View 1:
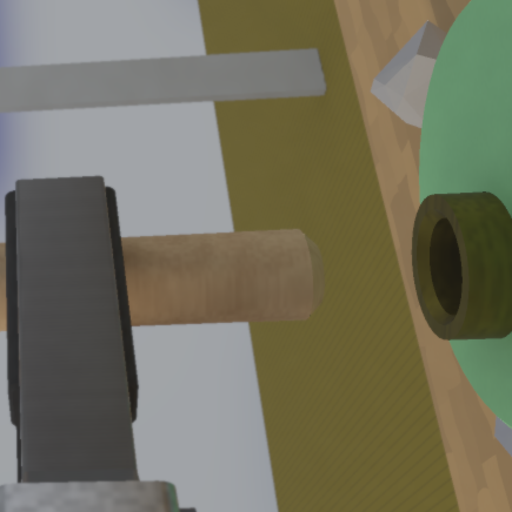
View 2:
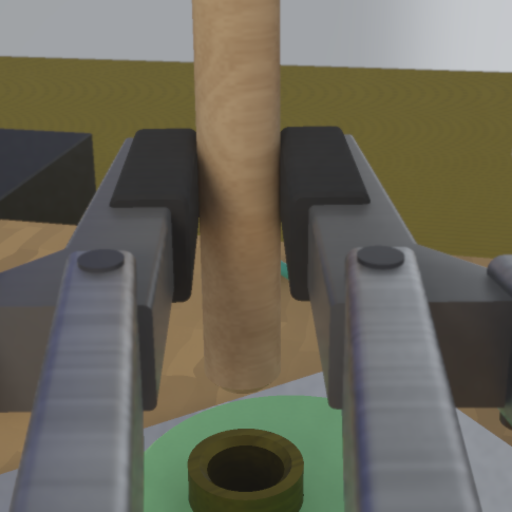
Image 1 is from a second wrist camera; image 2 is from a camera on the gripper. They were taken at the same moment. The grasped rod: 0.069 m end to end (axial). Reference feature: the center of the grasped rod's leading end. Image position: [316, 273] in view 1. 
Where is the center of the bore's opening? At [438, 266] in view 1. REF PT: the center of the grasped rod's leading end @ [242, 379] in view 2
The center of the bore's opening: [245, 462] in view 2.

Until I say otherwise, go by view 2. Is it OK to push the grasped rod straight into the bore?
Yes. It's lined up and straight, so push it straight in.
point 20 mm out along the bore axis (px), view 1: [285, 272]
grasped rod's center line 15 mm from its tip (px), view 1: [203, 278]
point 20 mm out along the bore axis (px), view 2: [244, 357]
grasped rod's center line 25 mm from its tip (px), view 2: [240, 237]
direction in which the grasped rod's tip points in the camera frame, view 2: [0.02, 0.94, 0.34]
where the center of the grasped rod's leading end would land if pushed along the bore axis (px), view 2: [244, 462]
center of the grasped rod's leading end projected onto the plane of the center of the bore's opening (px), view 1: [438, 268]

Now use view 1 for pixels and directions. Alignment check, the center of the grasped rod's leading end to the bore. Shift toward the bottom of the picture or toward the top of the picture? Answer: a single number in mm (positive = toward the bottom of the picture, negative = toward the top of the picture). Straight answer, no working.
-0.3
